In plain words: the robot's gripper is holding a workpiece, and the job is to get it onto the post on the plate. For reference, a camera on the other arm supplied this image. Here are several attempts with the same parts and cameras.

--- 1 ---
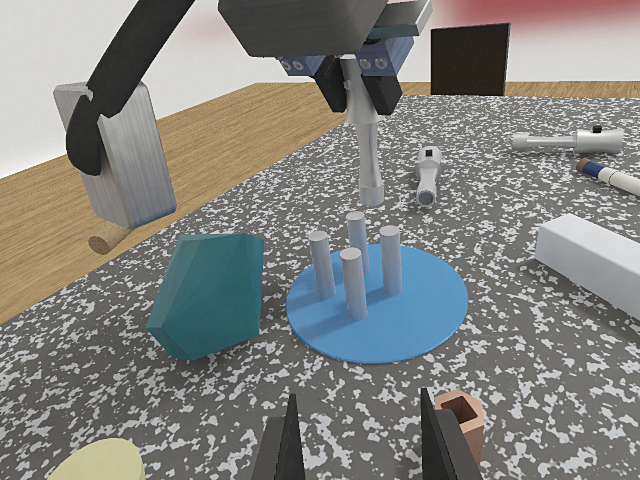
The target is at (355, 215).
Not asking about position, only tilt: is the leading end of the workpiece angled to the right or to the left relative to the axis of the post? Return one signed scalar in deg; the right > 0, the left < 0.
0

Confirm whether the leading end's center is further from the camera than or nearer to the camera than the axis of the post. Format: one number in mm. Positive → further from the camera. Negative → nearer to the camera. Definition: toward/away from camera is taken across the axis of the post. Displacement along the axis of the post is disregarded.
+15.5

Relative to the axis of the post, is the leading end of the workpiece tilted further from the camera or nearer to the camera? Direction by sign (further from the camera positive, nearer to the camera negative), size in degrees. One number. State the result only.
0

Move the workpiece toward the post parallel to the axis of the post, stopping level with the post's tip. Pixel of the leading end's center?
(372, 201)

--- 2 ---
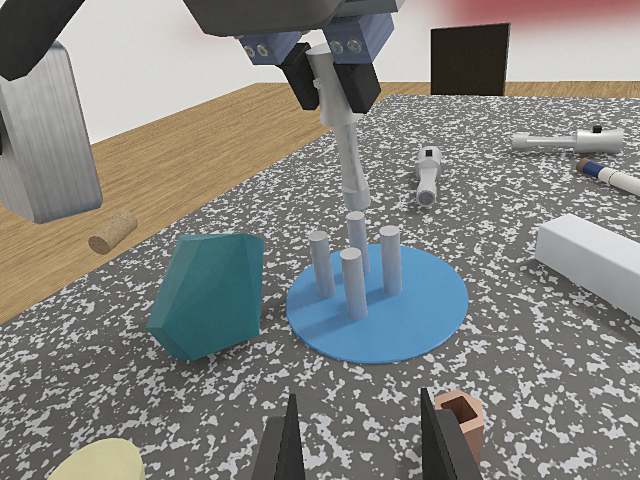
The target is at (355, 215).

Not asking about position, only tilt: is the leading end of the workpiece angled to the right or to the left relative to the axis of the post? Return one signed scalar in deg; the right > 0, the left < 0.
+4

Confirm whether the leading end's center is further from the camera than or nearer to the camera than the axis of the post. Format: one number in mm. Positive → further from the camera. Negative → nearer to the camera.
-5.7

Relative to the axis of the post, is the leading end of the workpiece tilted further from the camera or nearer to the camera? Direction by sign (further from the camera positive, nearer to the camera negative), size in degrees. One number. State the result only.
+5

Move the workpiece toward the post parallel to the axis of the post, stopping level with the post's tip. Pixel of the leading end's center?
(359, 219)

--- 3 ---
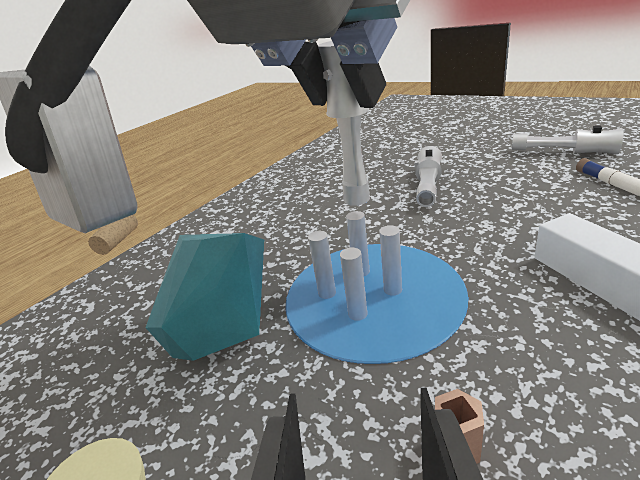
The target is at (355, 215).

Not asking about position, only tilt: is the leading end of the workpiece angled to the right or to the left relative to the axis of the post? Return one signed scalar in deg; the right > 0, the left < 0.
0

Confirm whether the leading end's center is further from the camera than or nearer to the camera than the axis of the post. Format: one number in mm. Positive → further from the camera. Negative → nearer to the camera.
+1.2

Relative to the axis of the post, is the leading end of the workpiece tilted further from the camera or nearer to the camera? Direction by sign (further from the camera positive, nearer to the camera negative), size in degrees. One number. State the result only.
0

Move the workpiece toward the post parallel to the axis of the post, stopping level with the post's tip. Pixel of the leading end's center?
(358, 214)

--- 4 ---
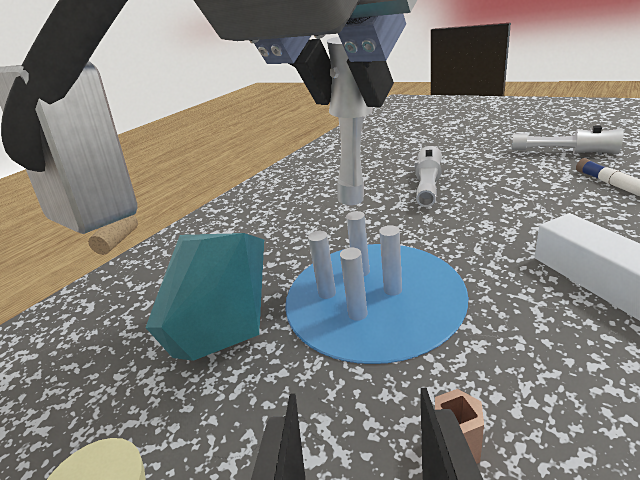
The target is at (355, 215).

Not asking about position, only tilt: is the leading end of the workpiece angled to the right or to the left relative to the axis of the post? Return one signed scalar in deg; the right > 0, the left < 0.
-6

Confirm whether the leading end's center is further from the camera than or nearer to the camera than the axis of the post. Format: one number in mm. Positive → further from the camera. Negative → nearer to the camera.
+0.1

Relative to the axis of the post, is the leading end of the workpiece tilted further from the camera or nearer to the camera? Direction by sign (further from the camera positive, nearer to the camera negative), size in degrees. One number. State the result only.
+3

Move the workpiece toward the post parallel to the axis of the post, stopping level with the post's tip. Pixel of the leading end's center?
(352, 215)

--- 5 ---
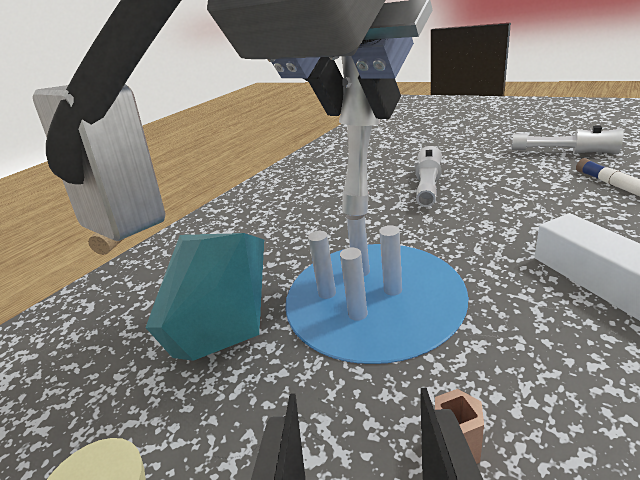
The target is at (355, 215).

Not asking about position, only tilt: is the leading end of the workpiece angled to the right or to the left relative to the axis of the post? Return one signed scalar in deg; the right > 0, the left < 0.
-9

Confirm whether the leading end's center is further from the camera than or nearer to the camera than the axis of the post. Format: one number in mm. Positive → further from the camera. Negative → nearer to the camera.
0.0

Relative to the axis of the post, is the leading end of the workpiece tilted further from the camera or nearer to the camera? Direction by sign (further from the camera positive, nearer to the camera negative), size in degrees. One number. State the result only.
-7

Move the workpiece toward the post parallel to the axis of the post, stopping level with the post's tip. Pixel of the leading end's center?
(355, 215)
